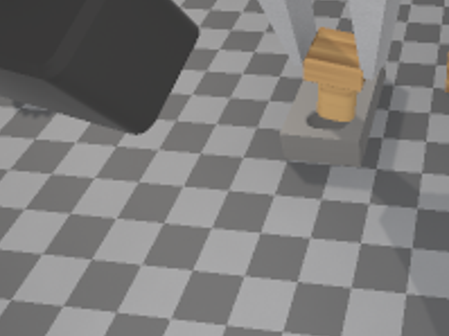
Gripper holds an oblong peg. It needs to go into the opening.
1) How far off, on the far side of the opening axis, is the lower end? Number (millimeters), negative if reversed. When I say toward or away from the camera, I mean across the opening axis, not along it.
1

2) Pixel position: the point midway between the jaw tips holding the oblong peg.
(340, 64)

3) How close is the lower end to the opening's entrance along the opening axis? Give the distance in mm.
2 mm

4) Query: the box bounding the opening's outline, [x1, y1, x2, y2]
[306, 110, 347, 128]

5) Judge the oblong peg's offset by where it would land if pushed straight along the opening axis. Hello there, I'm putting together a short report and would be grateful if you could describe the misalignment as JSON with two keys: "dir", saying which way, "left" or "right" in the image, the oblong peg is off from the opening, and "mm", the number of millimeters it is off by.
{"dir": "right", "mm": 4}

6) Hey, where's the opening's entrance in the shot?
(327, 119)

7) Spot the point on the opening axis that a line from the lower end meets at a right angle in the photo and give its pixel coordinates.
(326, 115)

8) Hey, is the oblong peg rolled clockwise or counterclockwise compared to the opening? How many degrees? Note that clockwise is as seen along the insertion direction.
1.2° clockwise

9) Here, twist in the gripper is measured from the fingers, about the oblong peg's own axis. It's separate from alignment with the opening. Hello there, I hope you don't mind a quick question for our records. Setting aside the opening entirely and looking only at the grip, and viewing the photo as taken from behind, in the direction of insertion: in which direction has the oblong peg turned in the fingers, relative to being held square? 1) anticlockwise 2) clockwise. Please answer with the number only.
1

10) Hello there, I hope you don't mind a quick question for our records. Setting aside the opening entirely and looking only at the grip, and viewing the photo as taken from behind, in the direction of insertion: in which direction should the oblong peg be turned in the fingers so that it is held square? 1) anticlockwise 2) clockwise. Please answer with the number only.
2

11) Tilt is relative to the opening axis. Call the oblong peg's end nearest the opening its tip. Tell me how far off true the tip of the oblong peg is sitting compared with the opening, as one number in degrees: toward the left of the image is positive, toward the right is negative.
6.9°

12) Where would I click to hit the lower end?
(336, 112)

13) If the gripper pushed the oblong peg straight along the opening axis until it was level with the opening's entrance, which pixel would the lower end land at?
(336, 116)

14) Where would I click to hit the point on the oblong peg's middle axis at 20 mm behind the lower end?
(338, 74)
